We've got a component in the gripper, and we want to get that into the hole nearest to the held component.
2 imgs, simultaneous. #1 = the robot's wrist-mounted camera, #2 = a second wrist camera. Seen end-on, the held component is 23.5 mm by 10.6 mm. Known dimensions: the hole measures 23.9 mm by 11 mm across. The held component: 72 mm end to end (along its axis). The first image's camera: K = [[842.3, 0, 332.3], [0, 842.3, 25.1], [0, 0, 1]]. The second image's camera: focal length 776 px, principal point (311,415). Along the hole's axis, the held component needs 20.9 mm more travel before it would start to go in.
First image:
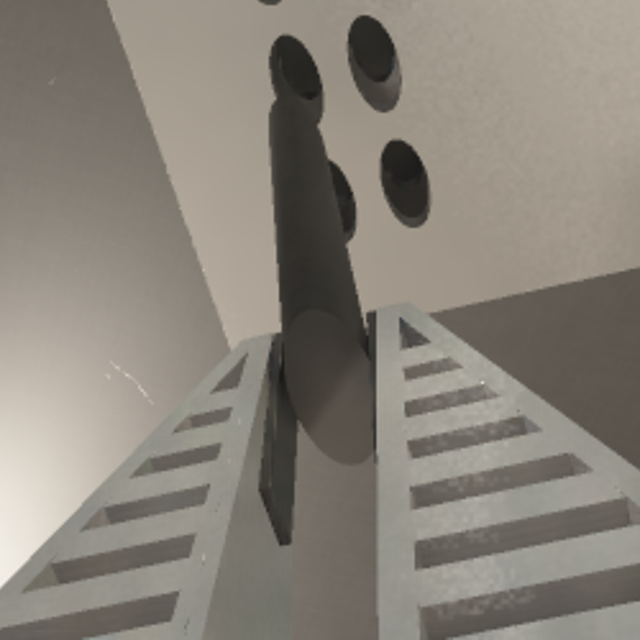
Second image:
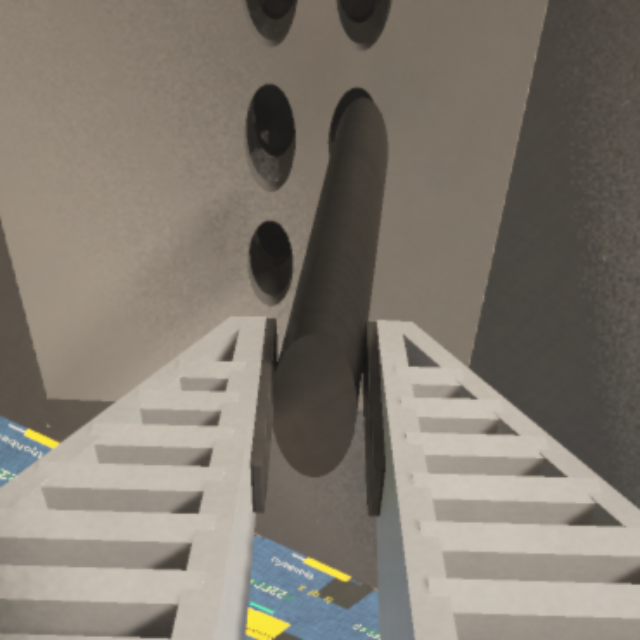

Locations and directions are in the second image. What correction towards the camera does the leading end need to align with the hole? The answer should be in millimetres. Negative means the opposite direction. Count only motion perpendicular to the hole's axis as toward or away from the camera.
-5.7
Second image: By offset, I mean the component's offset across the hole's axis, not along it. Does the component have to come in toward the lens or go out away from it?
out
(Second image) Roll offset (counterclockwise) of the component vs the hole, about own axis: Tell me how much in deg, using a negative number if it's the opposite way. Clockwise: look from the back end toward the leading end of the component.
+1
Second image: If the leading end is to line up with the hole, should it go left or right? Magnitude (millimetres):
1.1 mm left
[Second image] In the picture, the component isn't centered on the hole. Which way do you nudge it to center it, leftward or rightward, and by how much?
Leftward, 1.1 mm
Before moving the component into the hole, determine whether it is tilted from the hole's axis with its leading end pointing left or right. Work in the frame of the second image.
Right
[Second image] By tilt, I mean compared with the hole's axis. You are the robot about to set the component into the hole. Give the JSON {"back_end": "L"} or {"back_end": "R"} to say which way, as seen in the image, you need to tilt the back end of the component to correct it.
{"back_end": "R"}
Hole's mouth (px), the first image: (296,83)
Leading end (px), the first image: (298,147)
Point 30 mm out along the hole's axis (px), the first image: (290,141)
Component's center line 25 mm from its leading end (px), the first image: (306,205)
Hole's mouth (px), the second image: (353,143)
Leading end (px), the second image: (359,160)
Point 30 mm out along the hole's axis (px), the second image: (356,210)
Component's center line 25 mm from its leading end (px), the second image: (348,224)
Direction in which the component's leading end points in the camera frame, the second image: [0.12, -0.67, 0.73]
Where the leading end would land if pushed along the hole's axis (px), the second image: (357,117)
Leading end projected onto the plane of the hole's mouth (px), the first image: (301,106)
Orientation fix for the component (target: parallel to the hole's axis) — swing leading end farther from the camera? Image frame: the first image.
No
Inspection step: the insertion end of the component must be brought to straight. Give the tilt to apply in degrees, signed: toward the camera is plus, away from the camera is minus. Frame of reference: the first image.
2°
